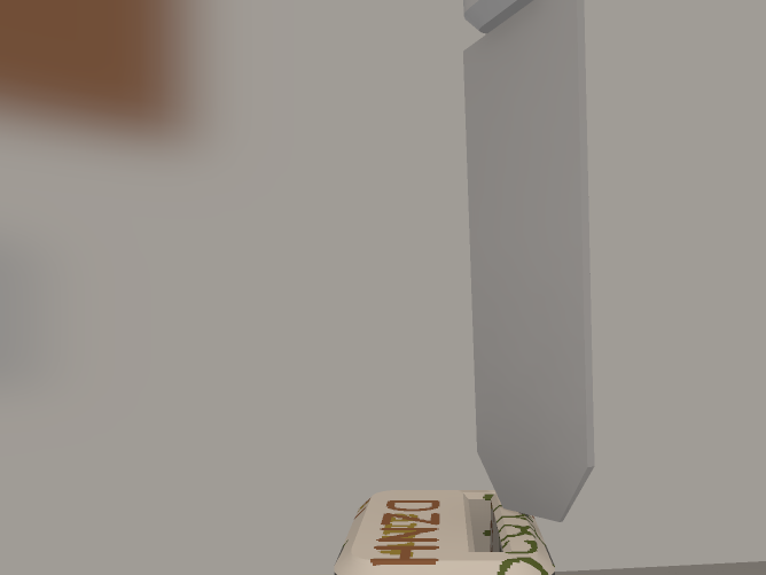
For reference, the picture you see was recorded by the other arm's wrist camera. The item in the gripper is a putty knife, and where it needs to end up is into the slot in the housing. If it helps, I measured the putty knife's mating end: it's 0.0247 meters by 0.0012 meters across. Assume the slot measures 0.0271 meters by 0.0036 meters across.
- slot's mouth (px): (484, 518)
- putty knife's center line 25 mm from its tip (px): (526, 336)
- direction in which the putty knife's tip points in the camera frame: [0.04, 1.00, 0.08]

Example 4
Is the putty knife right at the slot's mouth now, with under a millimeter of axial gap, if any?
yes
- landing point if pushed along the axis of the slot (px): (531, 519)

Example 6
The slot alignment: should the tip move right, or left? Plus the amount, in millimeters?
6.7 mm left

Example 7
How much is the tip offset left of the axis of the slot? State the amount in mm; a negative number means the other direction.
-6.7

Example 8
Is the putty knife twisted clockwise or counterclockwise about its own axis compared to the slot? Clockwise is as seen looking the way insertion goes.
counterclockwise

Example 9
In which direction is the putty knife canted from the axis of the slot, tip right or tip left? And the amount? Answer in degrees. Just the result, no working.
3° right

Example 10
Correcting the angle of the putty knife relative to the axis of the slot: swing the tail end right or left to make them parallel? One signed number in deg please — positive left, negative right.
-3

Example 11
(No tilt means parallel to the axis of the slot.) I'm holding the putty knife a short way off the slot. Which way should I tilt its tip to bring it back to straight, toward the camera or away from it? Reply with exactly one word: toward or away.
away

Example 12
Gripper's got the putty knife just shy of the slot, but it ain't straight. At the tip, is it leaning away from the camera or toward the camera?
Toward
